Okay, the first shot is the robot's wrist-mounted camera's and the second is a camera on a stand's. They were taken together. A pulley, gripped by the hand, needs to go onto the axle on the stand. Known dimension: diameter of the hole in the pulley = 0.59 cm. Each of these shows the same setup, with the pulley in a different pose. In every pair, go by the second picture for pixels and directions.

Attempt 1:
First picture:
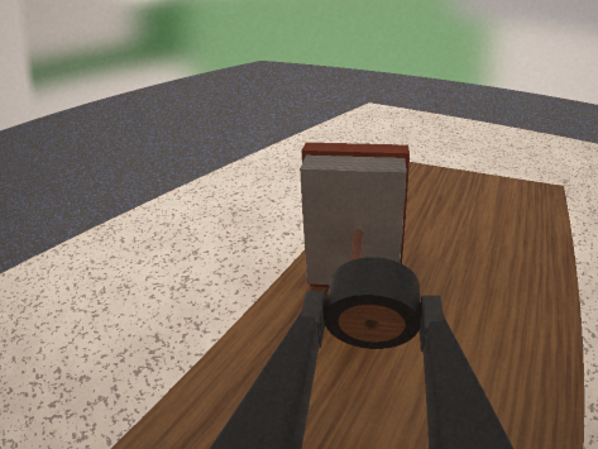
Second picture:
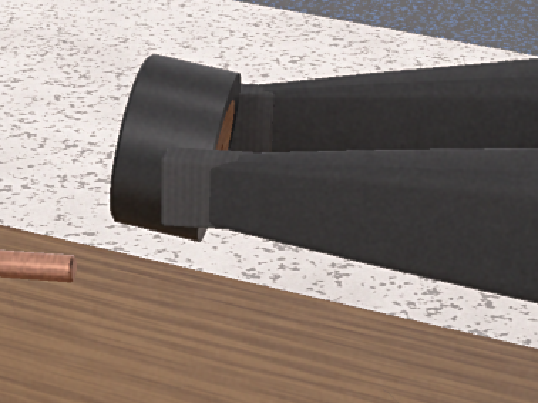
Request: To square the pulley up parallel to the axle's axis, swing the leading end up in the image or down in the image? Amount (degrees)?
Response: 10° down

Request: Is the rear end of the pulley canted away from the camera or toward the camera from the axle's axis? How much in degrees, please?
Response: 1° away

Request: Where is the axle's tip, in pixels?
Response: (74, 269)

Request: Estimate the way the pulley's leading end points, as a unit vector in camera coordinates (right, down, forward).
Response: [-0.96, -0.24, 0.11]

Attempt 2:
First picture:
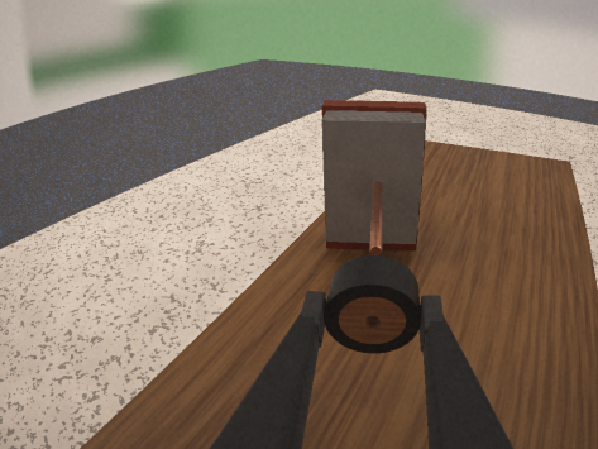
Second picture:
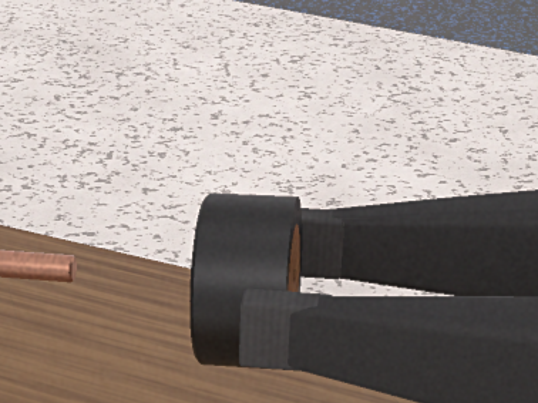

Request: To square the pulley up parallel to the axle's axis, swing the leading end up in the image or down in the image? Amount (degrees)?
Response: 1° up

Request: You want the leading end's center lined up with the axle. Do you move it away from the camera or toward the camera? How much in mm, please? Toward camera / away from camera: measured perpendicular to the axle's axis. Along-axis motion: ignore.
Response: 0.1 mm away

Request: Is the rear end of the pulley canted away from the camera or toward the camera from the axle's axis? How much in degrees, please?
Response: 2° toward

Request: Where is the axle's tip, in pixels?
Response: (74, 269)

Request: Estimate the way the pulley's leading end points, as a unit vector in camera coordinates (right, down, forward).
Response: [-0.98, -0.06, 0.18]

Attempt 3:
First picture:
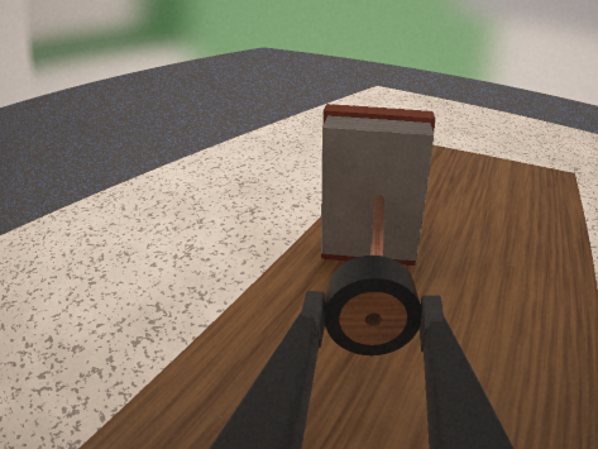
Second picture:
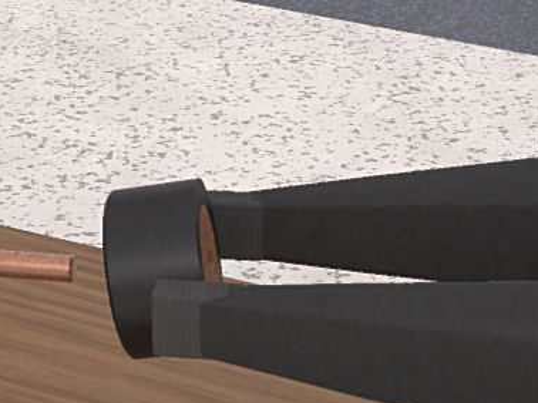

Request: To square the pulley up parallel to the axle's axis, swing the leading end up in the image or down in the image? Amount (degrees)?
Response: 11° up

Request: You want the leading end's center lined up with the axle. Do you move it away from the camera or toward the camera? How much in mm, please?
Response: 1.4 mm away

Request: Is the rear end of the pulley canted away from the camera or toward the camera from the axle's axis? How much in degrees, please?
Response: 1° toward

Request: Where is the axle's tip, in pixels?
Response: (74, 269)

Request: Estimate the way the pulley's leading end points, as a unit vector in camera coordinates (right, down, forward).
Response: [-0.98, 0.12, 0.17]

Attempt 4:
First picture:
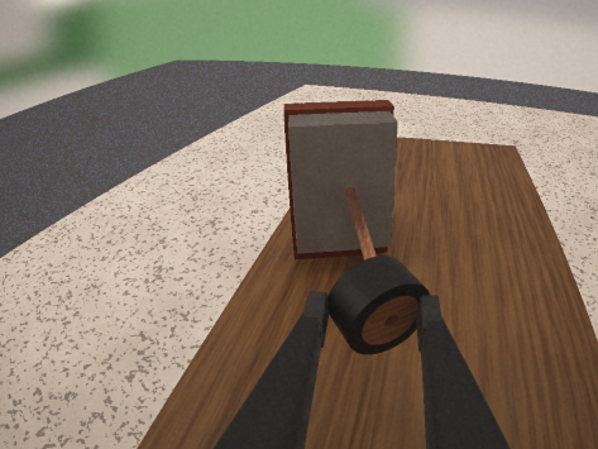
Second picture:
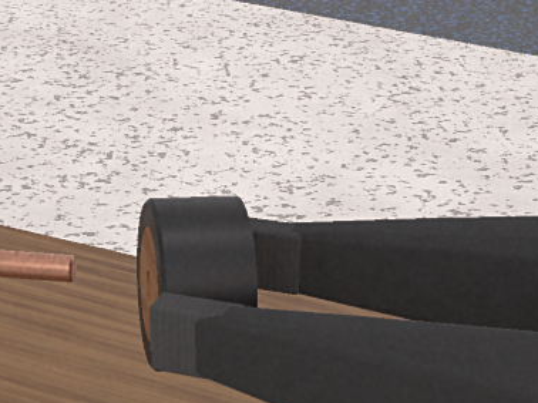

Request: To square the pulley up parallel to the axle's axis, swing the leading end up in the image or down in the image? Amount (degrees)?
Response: 7° up

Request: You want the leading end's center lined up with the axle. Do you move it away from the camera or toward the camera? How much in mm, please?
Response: 4.7 mm away

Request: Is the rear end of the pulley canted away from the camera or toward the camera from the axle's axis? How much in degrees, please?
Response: 18° away

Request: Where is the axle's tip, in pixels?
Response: (74, 269)

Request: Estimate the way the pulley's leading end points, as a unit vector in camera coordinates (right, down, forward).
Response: [-0.99, 0.05, -0.15]

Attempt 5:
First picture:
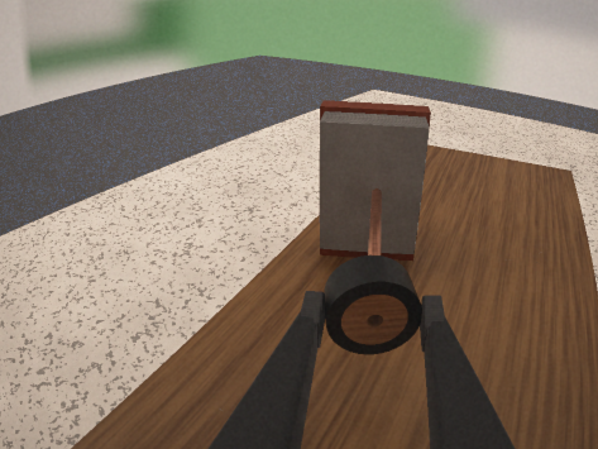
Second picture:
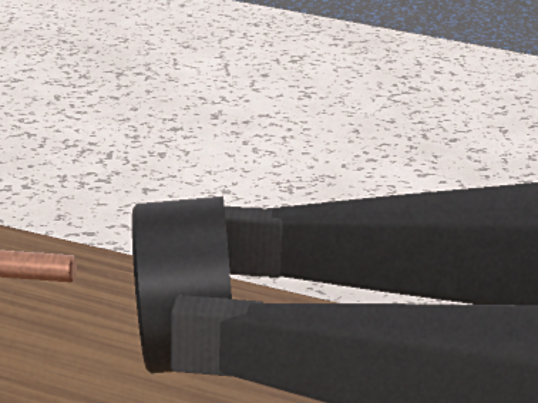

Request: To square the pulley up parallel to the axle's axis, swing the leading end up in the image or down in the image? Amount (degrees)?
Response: 9° up

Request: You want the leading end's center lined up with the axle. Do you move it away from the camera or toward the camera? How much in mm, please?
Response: 0.4 mm away

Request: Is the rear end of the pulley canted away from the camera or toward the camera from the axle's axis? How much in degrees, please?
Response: 6° away

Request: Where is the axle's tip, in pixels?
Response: (74, 269)

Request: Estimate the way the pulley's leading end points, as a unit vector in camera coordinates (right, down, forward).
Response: [-1.00, 0.08, 0.05]
